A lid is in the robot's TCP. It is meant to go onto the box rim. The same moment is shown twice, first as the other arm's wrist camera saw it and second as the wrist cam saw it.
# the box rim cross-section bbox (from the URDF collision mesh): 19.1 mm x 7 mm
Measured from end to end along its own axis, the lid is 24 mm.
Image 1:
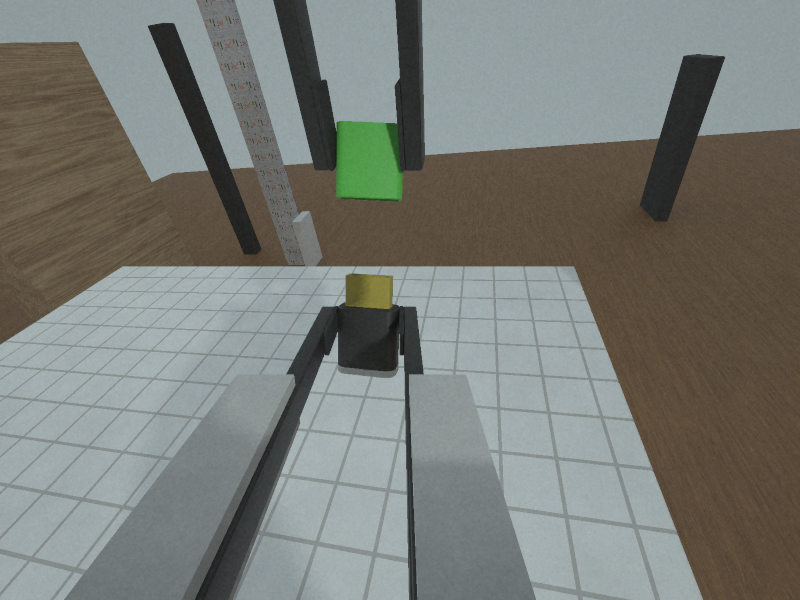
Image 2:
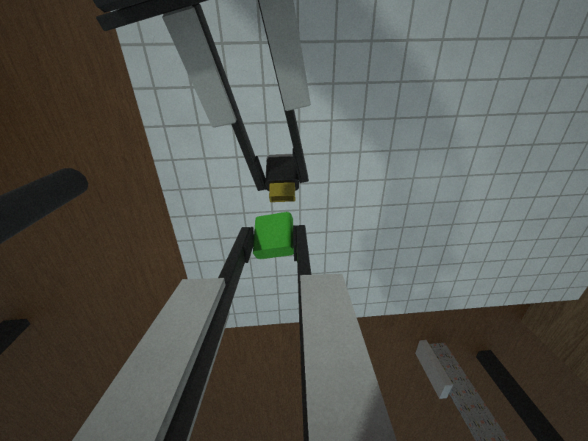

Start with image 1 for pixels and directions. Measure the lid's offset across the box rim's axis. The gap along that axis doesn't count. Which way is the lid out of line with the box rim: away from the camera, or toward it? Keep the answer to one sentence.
It is out of line toward the camera.
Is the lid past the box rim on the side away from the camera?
No
